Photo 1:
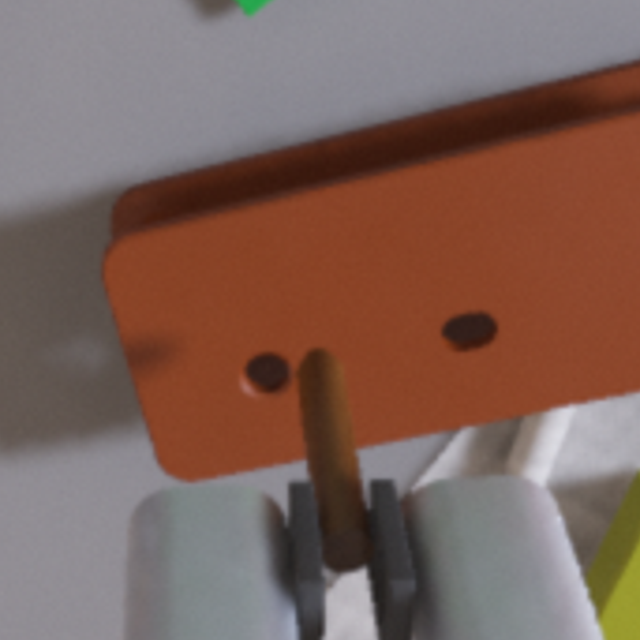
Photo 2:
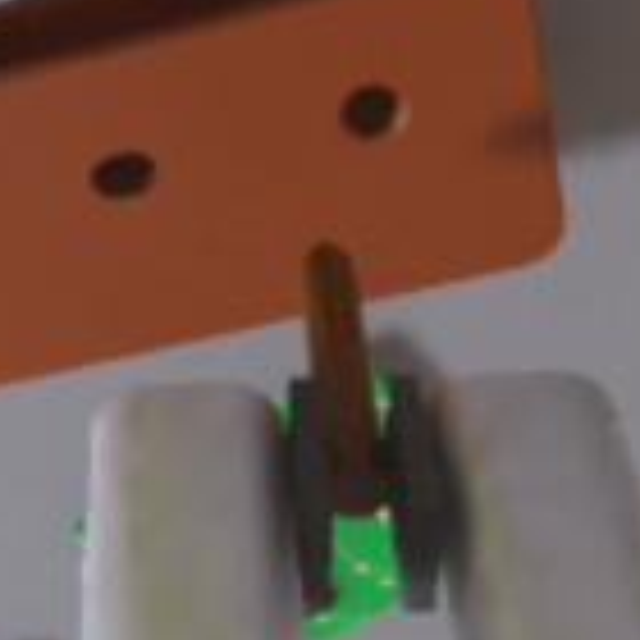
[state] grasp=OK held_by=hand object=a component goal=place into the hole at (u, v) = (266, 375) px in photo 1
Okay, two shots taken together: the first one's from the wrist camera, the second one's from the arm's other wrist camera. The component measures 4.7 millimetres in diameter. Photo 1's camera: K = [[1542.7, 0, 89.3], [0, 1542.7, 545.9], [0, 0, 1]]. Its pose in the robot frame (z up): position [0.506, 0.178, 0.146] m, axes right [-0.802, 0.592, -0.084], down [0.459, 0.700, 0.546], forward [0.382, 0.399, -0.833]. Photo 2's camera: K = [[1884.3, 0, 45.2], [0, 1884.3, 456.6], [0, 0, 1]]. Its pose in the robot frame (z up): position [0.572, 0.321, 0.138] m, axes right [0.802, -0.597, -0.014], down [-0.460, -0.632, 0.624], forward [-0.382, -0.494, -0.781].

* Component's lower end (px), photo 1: (318, 359)
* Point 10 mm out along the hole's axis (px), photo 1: (267, 419)
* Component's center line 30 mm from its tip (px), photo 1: (342, 532)
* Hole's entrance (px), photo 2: (373, 114)
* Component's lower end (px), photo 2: (324, 256)
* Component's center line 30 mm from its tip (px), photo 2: (354, 470)
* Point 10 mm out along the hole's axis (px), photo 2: (388, 173)
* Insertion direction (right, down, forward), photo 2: [0.01, -0.62, 0.78]
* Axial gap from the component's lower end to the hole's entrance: 1.1 cm
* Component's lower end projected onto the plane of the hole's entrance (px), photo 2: (311, 189)
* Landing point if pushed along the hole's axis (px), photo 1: (314, 314)
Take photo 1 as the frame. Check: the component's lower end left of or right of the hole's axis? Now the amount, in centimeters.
Right, 0.5 cm
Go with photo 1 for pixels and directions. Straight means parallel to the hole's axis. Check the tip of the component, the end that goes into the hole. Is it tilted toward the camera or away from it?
Toward the camera
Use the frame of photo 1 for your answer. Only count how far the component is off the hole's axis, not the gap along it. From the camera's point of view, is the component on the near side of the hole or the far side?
The near side.
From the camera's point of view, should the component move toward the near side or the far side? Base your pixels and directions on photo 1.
Toward the far side.
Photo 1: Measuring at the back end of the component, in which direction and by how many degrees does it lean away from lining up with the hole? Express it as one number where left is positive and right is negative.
-1.7°
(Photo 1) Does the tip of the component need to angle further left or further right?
Further right
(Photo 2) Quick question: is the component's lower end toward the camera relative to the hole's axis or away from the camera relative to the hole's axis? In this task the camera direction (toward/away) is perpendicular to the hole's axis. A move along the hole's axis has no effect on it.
Away
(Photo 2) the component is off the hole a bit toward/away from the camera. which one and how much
away, 6 mm
